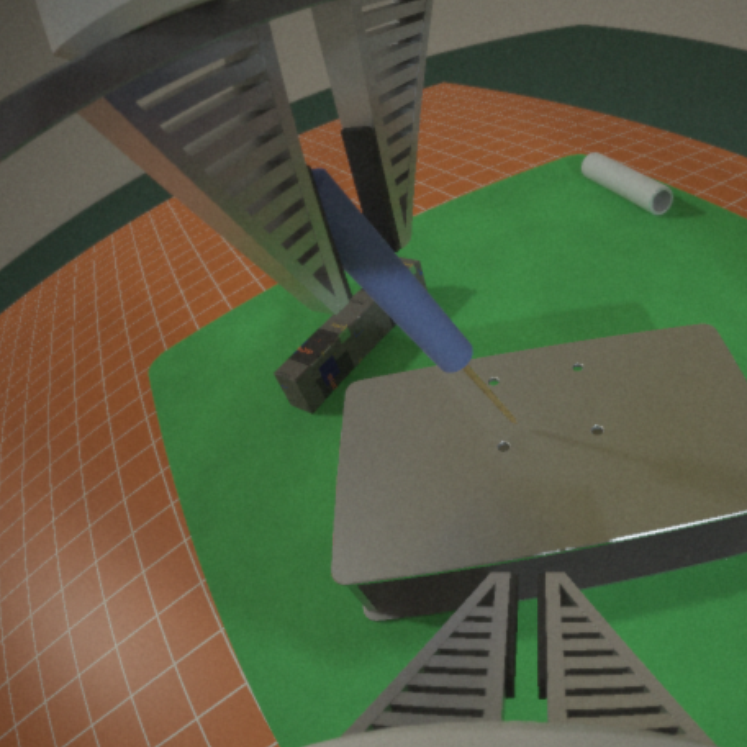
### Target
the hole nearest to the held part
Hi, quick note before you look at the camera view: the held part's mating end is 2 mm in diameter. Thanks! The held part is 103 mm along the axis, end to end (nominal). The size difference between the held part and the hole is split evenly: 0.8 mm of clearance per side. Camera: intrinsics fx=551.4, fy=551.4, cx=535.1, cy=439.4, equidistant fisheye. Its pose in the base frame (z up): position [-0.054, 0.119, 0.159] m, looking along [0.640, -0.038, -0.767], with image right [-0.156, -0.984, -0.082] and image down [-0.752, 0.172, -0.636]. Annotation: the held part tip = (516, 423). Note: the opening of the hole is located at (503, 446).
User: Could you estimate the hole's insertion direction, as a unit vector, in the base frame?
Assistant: [0.00, 0.00, -1.00]
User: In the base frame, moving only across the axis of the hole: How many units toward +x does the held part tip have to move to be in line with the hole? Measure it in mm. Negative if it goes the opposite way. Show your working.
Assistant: Move to the right ≈ -5.1 mm, along [0.01, -1.00, 0.00]
Move further from the camera ≈ -5.9 mm, along [1.00, 0.01, 0.00]
x: -5.1 × 0.01 + -5.9 × 1.0 = -6.0 mm
Answer: -6.0
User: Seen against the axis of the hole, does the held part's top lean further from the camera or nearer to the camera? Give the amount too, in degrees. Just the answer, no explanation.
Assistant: 12 degrees nearer
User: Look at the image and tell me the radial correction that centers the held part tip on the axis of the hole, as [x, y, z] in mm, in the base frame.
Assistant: [-5.9, 5.1, 0.0]
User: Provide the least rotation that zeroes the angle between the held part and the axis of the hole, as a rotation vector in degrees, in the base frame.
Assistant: [18, 12, 0]
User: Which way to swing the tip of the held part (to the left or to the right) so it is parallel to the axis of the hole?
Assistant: Left
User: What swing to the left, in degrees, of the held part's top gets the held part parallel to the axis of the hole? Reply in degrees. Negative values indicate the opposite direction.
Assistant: -18
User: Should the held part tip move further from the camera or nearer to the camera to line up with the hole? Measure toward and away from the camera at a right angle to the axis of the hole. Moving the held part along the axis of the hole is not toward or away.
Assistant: Nearer
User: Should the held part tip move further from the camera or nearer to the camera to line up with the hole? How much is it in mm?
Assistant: 5.9 mm nearer
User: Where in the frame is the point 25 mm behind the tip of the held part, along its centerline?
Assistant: (482, 385)
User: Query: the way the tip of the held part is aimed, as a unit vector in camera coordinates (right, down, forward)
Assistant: [0.34, 0.39, 0.86]
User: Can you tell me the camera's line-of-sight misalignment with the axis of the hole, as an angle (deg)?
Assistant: 40
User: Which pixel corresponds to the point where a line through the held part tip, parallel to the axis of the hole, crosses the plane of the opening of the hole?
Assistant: (517, 429)
